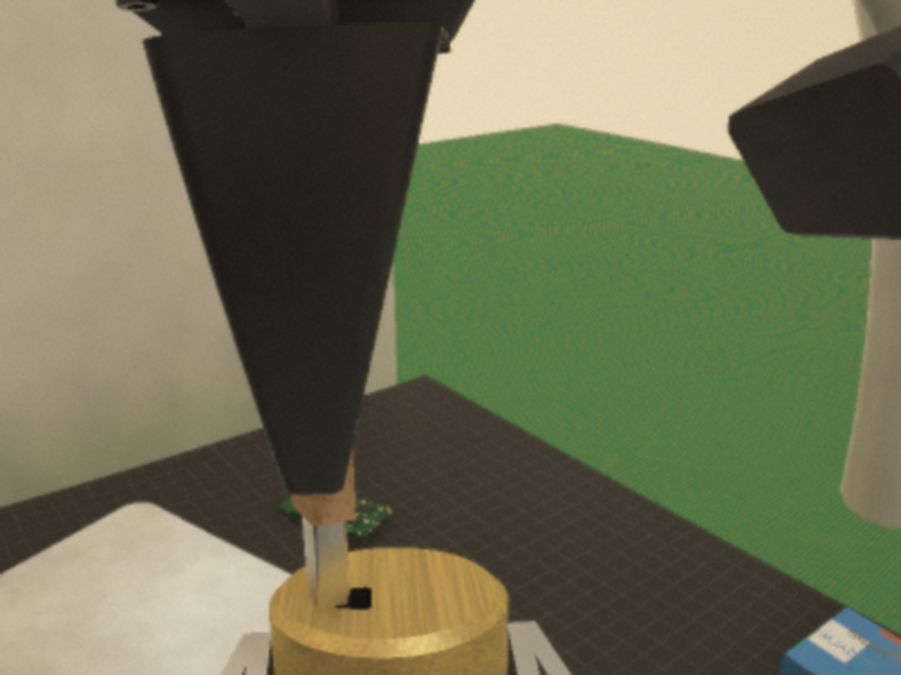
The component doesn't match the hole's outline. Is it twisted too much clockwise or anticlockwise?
anticlockwise

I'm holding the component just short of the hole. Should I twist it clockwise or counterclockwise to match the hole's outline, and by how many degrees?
Clockwise, 22 degrees.

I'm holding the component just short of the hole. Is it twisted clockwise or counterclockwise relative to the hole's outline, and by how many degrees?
Counterclockwise, 22 degrees.

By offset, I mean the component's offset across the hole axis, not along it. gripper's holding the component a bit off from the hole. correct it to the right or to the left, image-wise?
to the right

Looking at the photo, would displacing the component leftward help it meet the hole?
No
